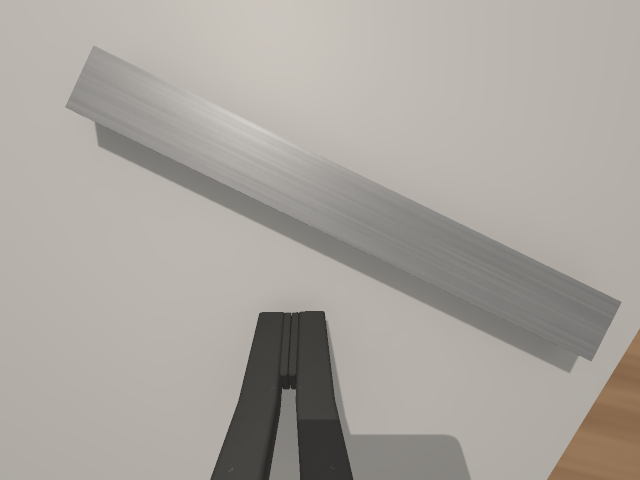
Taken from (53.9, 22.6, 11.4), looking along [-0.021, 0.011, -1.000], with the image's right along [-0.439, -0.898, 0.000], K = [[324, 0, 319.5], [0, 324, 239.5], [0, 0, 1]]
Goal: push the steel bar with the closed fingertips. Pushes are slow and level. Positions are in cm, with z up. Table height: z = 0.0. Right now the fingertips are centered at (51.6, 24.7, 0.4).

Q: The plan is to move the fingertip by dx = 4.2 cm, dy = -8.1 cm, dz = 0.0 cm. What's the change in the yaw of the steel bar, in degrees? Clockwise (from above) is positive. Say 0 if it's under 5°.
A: -32
